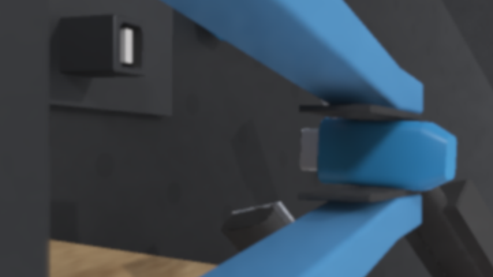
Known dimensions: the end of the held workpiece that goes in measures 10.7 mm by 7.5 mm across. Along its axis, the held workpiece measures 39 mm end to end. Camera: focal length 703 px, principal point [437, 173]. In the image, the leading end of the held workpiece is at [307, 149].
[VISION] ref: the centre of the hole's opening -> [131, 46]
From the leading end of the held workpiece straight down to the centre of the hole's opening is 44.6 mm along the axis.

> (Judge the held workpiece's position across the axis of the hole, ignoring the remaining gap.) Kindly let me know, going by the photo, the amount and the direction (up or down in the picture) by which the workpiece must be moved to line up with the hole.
Up, 28 mm
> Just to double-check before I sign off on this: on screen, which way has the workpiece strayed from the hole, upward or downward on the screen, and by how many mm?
Downward, 28 mm
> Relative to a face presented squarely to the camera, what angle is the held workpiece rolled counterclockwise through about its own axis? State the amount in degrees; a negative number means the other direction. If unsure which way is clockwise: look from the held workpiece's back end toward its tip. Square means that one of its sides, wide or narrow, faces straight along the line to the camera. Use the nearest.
1.1
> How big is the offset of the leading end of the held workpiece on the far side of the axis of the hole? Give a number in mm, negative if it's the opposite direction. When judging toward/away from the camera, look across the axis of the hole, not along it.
11
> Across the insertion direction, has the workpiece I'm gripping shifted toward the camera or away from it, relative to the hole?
It has shifted away from the camera.
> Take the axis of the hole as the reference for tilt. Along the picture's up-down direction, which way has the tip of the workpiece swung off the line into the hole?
Upward
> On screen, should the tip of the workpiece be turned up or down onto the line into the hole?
down
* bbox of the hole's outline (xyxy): [119, 21, 142, 69]
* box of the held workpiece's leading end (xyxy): [299, 128, 314, 169]
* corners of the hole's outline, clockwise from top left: [120, 21], [142, 27], [142, 69], [119, 65]
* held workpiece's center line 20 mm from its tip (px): [377, 153]
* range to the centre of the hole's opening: 20.4 cm
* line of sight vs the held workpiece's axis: 61.4 degrees
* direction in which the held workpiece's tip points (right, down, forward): [-0.95, -0.07, 0.31]
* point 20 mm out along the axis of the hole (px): [195, 43]
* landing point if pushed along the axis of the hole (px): [165, 147]
